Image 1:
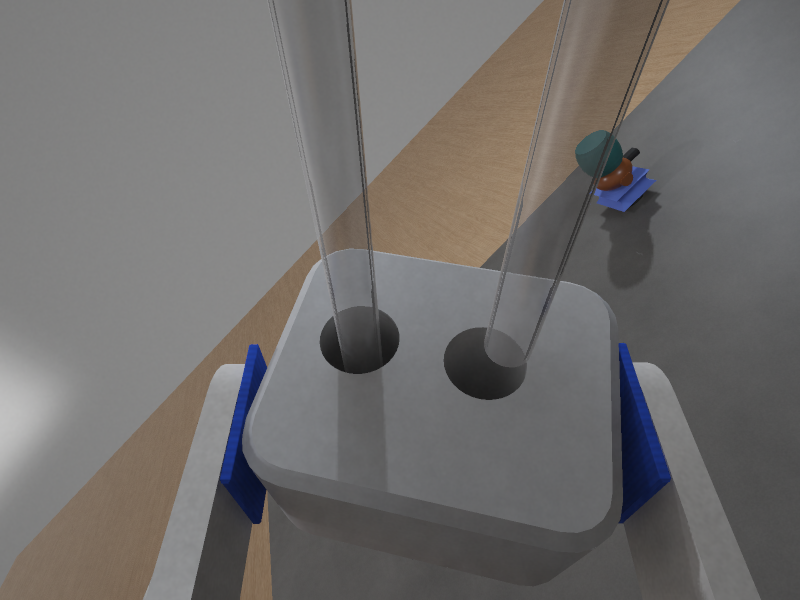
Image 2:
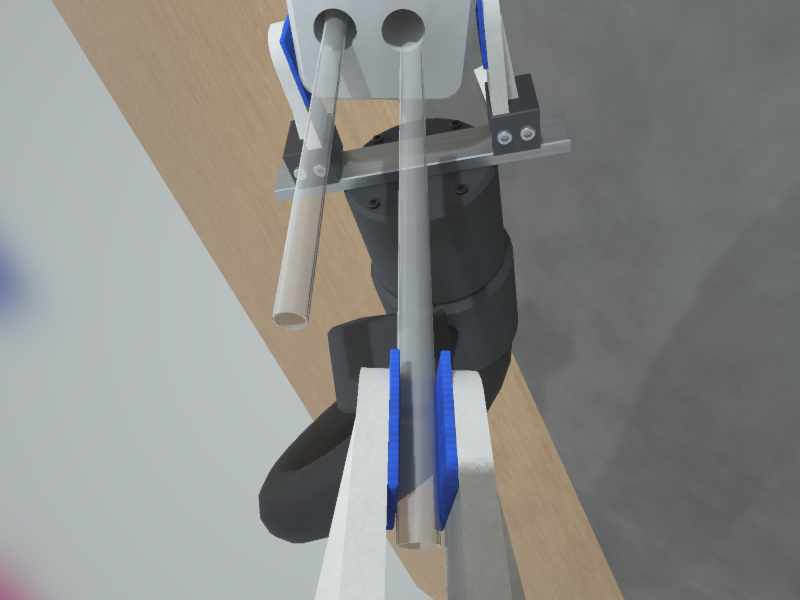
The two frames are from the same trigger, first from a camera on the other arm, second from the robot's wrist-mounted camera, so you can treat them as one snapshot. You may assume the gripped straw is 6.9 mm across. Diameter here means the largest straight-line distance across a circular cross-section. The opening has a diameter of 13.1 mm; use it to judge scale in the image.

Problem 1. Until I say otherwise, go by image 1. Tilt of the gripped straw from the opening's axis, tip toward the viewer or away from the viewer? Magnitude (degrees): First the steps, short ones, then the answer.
Tip at [508, 346]
30 mm back along its center line: [558, 182]
If it were straight, that would be at [556, 182]
The difference has a component of 0.2 px away from the viewer
At about 6.87 px/mm, that's 0.2 / 6.87 = 0.0 mm
Its rear end leans asin(0.0 / 30) = 0° that way
Answer: 0°
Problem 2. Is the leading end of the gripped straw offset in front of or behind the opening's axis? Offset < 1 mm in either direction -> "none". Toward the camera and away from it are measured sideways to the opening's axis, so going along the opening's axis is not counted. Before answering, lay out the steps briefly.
Image 1: tip at [508, 346], opening at [485, 361]
Image 2: tip at [411, 53], opening at [403, 31]
Let g be the gap along the axis, d the offset away from image 1's camera, and s the offset to the right in image 1
s ≈ 2.7 mm
In image 1 it looks 3.0 mm out along the axis: 0.51 g + 0.86 d - 0.03 s = 3.0
In image 2 it looks 5.7 mm out along the axis: 0.48 g - 0.88 d + 0.08 s = 5.7
Solving: g = 8.6 mm, d = -1.5 mm
Answer: in front
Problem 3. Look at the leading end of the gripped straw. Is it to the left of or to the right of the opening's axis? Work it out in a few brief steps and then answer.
Tip at [508, 346], opening at [485, 361]
Gap along the axis ≈ 8.6 mm
Pushed straight in, it lands at [499, 374]
Its miss has a component of 17.4 px to the right
Scale that way ≈ 6.5 px/mm
Offset = 17.4 / 6.5 = 2.7 mm
Answer: right
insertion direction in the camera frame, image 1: [0.02, 0.59, 0.80]
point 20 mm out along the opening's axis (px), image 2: [402, 69]
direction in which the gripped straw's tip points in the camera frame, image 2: [0.00, -0.83, 0.56]
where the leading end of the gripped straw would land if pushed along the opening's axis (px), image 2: [411, 37]
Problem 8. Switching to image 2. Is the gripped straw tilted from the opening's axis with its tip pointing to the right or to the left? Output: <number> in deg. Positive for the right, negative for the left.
0
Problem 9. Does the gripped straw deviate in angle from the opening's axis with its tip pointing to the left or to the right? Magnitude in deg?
0°
